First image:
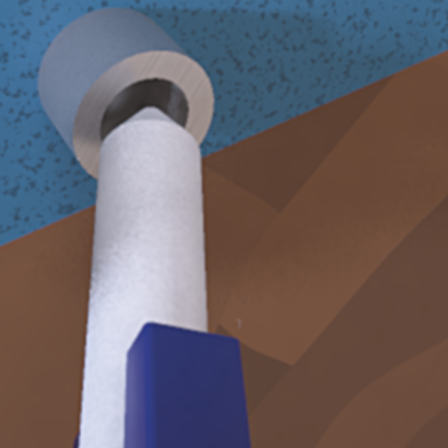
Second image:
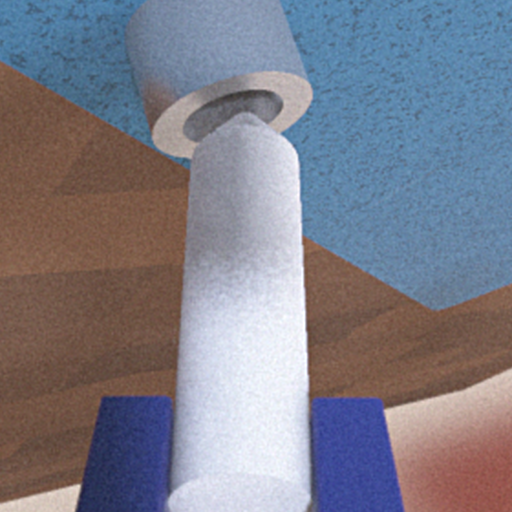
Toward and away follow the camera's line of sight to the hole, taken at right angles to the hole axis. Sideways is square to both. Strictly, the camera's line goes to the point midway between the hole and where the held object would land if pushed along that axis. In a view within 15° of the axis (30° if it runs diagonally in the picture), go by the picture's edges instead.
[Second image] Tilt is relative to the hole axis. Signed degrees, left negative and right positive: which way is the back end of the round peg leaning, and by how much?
-13°
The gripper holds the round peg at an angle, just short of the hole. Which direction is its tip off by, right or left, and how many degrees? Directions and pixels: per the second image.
Right, 13 degrees
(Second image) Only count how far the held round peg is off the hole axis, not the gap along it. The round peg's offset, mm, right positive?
1.8 mm
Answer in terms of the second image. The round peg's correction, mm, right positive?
-1.8 mm
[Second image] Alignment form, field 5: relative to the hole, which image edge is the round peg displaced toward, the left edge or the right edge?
Right edge
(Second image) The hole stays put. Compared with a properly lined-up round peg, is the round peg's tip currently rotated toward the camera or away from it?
The tip is rotated 24° away from the camera.
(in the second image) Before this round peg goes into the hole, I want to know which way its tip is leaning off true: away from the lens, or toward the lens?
Away from the lens
